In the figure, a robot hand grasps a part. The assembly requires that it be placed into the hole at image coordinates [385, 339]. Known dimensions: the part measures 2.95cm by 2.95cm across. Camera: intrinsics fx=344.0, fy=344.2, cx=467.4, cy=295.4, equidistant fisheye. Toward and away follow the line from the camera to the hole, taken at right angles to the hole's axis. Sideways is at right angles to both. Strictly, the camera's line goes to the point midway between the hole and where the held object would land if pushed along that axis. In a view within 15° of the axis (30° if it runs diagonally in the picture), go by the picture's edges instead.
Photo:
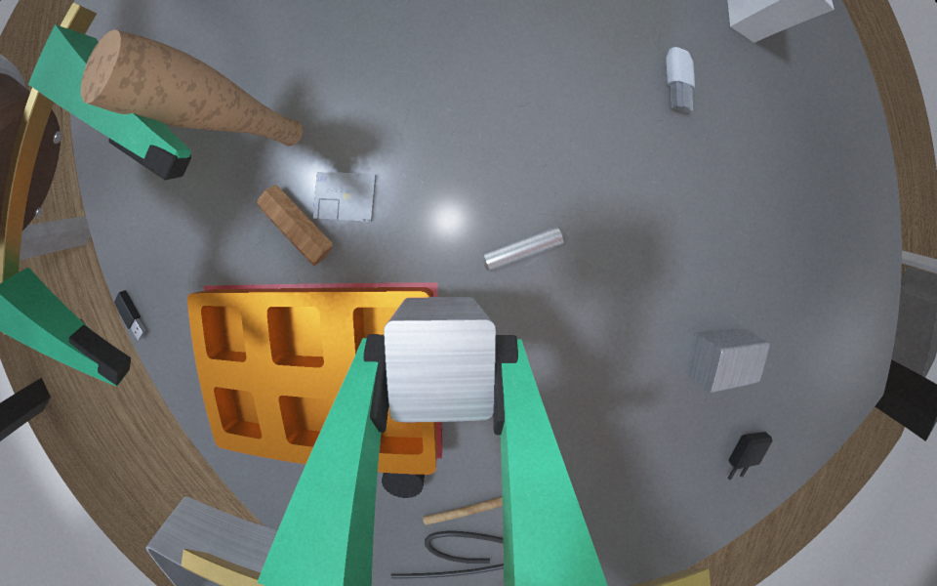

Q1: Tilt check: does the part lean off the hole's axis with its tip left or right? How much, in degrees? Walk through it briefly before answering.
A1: Tip at (439, 333)
30 mm back along its center line: (440, 354)
If it were straight, that would be at (434, 355)
The difference has a component of 4.4 px right
At about 3.11 px/mm, that's 4.4 / 3.11 = 1.4 mm
Its tail end leans asin(1.4 / 30) = 3° that way, so its tip points left
Answer: left, 3°
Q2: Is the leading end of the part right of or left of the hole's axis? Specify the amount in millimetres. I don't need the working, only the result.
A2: right, 19.3 mm
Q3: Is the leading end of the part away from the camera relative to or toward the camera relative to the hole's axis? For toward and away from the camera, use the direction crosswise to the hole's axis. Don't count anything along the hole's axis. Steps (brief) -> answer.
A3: Tip at (439, 333), hole at (385, 339)
Gap along the axis ≈ 19.2 mm
Pushed straight in, it lands at (441, 323)
Its miss has a component of 41.9 px toward the camera
Scale that way ≈ 2.07 px/mm
Offset = 41.9 / 2.07 = 20.2 mm
Answer: toward
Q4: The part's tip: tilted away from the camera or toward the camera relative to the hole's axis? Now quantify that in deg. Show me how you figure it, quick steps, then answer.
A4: Tip at (439, 333)
30 mm back along its center line: (440, 354)
If it were straight, that would be at (434, 355)
The difference has a component of 3.4 px toward the camera
At about 2.97 px/mm, that's 3.4 / 2.97 = 1.1 mm
Its tail end leans asin(1.1 / 30) = 2° that way, so its tip points away from the camera
Answer: away, 2°
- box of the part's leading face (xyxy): [402, 296, 475, 367]
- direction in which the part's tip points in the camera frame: [-0.09, -0.12, 0.99]
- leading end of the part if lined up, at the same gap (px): (376, 351)
